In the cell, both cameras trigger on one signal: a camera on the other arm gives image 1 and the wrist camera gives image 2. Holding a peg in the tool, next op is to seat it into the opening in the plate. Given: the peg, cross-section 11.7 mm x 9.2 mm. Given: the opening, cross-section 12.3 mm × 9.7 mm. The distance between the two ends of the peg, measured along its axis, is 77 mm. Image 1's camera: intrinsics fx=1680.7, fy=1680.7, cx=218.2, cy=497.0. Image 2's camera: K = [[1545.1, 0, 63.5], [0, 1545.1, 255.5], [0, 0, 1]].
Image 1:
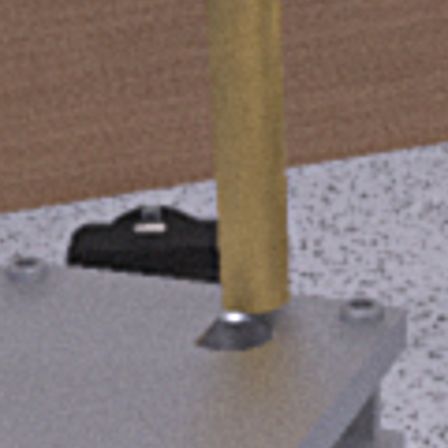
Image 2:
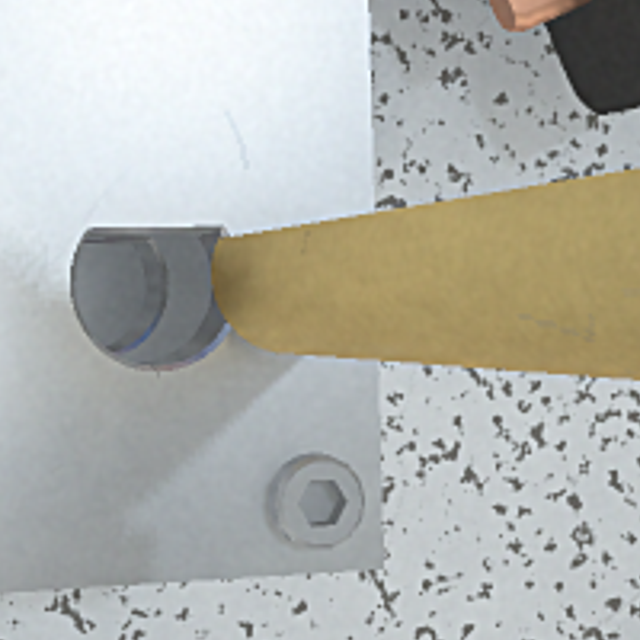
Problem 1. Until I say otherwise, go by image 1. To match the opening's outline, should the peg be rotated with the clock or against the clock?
with

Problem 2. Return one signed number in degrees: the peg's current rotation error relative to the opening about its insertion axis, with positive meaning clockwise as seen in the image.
-8

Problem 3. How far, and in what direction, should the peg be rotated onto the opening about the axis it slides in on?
8 degrees clockwise

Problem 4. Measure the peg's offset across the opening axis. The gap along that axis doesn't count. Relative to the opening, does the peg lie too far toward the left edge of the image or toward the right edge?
It lies too far toward the right edge.

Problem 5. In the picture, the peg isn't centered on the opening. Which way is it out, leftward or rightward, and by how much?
Rightward, 3.2 mm

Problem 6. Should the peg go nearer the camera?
Yes

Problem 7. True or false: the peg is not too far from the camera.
False
